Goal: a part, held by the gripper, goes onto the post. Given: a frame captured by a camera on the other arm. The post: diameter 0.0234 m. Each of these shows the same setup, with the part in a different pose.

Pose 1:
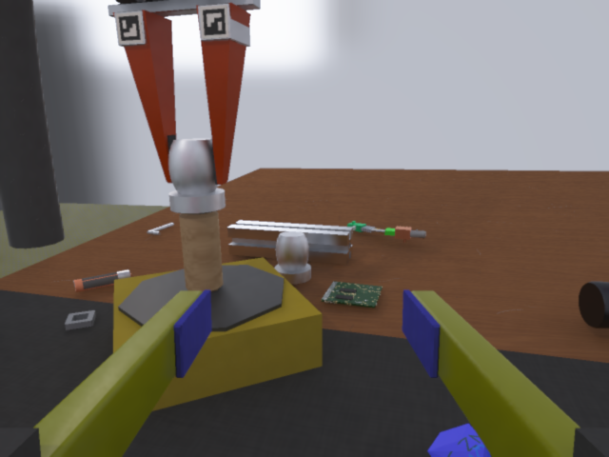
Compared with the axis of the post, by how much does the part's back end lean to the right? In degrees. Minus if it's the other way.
0
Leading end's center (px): (198,207)

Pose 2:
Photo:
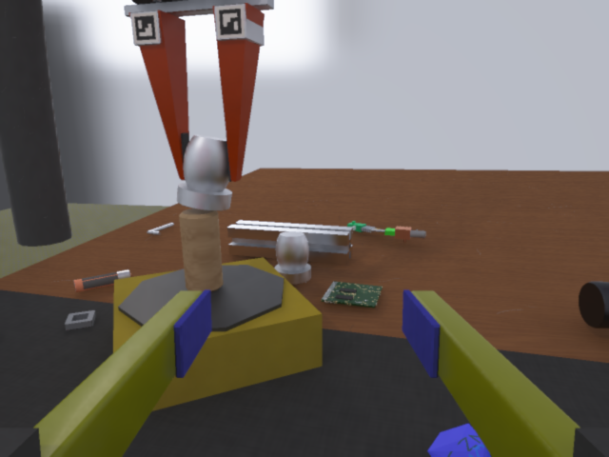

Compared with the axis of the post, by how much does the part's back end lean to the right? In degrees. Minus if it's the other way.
11
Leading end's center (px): (203,203)

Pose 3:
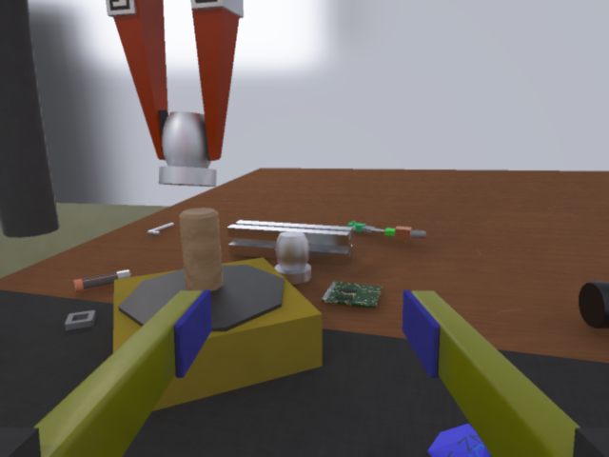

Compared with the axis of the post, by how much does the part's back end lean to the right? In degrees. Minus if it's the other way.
6
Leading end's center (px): (187,185)

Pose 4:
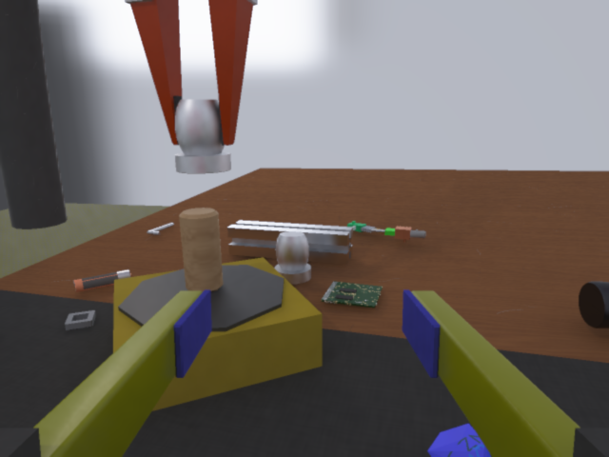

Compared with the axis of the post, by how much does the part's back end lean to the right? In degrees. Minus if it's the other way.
0
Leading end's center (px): (204,170)

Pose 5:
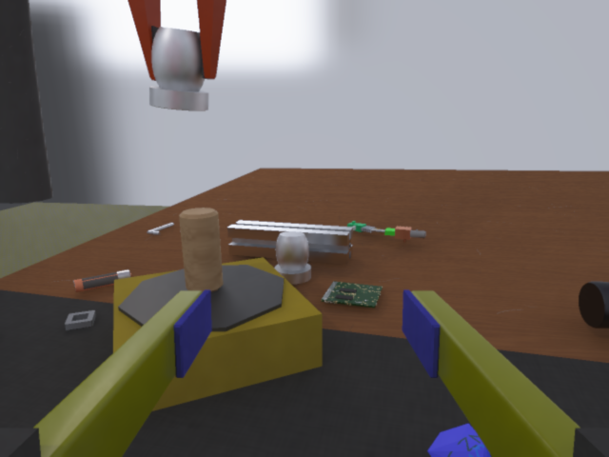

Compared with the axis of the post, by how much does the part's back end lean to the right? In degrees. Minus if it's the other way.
6
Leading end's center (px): (179,107)

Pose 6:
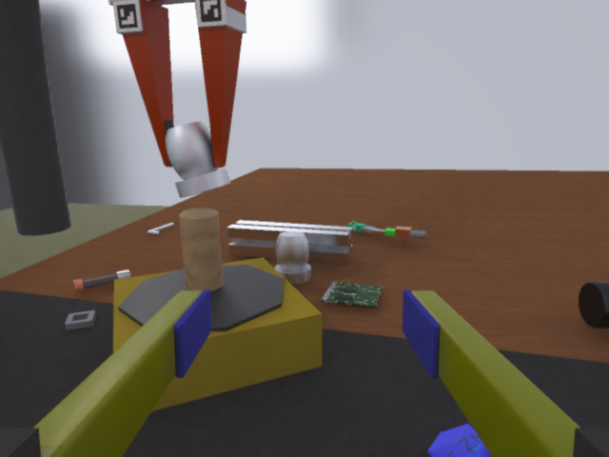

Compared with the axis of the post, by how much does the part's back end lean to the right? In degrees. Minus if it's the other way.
-13
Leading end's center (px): (205,190)
